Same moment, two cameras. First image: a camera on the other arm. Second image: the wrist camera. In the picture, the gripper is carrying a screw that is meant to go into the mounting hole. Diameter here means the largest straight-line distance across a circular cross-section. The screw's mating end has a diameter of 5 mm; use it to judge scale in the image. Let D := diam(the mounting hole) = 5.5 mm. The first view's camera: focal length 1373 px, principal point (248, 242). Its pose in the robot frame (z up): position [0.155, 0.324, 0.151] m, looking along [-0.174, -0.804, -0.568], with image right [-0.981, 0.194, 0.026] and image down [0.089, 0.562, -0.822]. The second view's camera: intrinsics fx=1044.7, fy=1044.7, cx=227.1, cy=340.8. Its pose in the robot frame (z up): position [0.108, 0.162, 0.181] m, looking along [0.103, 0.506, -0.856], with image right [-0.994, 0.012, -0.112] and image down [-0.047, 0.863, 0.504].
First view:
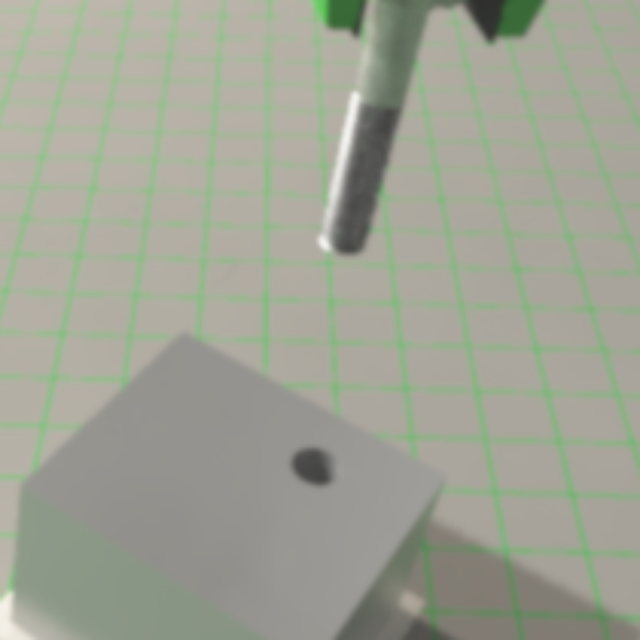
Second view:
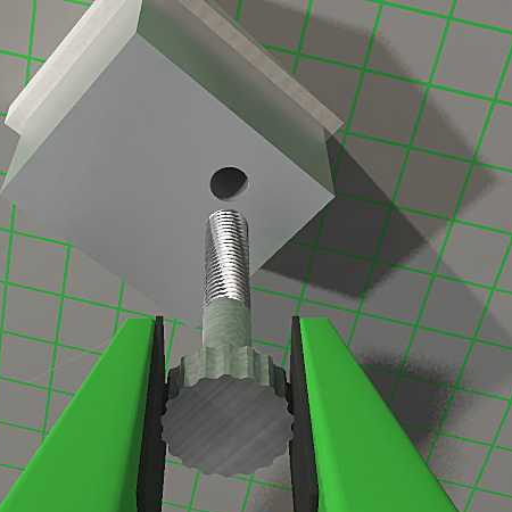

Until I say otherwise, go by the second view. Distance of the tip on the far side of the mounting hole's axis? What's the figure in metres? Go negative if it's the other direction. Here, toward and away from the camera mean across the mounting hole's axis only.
-0.0080

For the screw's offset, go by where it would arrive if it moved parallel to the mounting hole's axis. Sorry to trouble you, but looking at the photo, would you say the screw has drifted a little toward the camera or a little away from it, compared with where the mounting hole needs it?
toward
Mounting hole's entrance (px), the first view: (315, 466)
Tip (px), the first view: (342, 242)
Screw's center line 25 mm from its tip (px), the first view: (396, 33)
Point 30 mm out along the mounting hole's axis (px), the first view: (373, 260)
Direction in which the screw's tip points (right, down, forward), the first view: [-0.15, 0.77, 0.62]
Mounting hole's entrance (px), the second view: (229, 184)
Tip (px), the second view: (227, 226)
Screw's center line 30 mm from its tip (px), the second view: (227, 389)
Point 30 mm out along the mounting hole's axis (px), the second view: (230, 305)
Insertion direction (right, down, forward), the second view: [0.00, -0.59, 0.81]
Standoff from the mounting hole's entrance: 0.0256 m
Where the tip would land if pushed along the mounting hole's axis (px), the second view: (227, 131)
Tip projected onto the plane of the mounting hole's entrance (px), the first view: (298, 413)

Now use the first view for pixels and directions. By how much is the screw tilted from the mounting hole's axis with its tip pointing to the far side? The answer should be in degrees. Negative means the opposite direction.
0
